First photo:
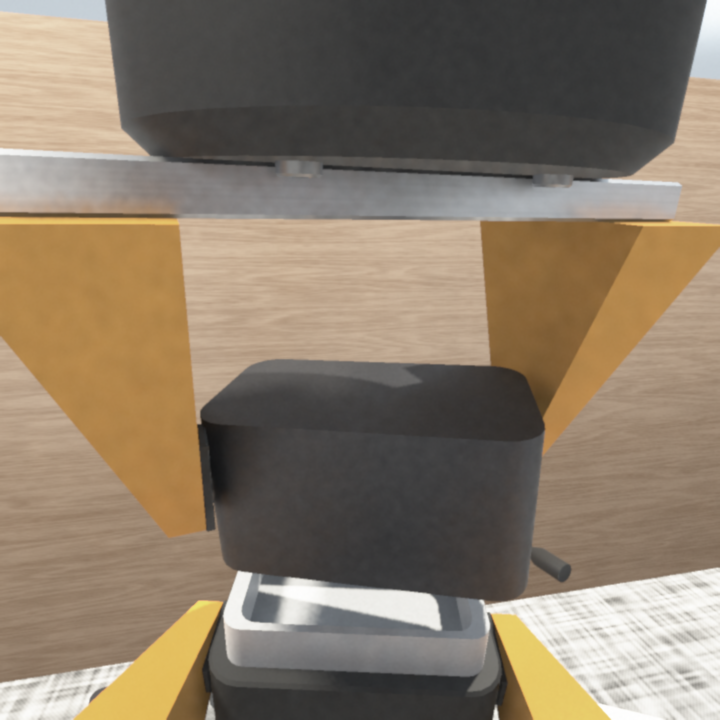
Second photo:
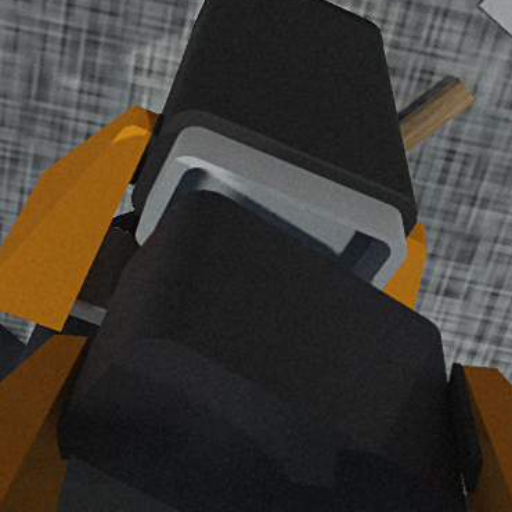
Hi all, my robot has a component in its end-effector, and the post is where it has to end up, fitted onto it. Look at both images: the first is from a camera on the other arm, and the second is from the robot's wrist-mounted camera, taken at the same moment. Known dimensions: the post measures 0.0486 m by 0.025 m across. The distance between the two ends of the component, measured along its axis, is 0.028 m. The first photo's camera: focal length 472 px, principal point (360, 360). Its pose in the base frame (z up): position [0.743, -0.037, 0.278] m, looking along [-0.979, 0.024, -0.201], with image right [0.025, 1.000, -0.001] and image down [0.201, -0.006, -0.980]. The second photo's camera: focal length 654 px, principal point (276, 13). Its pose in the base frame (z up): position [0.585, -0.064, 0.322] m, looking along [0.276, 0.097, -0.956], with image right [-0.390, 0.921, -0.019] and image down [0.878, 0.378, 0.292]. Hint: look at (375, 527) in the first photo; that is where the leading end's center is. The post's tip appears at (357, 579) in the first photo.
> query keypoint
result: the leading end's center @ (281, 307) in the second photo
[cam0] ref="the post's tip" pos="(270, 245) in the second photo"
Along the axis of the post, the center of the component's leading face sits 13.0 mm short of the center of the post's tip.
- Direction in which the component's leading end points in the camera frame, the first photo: [0.03, 0.94, 0.34]
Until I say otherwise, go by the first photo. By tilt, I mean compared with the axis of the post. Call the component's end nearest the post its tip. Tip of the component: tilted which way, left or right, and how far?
3° to the right
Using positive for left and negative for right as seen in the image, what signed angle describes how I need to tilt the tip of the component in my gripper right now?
3°
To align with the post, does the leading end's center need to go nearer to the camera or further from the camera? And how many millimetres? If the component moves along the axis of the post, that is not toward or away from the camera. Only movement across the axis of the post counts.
0 mm
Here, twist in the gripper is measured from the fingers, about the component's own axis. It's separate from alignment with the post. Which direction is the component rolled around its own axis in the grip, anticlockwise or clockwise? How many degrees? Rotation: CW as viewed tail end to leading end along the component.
32° clockwise
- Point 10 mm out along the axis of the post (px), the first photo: (359, 538)
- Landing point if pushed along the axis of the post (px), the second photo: (284, 251)
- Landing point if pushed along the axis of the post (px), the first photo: (372, 580)
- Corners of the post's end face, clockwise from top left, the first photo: (251, 532), (467, 540), (494, 640), (218, 628)
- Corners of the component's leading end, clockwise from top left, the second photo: (196, 176), (455, 334), (352, 419), (111, 282)
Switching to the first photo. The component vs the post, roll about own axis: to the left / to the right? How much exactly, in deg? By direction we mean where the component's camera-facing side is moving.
9° left
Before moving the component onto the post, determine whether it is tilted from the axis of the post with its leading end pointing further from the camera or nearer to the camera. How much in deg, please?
0°
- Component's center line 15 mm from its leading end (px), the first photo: (373, 459)
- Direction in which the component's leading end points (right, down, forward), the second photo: [0.10, -0.40, 0.91]
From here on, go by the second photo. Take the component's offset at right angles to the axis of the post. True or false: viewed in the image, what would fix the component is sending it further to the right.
False
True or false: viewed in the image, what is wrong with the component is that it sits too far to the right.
True
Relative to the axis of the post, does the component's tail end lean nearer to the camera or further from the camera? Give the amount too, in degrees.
1° nearer
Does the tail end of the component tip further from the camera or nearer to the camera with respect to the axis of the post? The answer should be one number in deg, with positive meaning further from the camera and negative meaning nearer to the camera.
-1
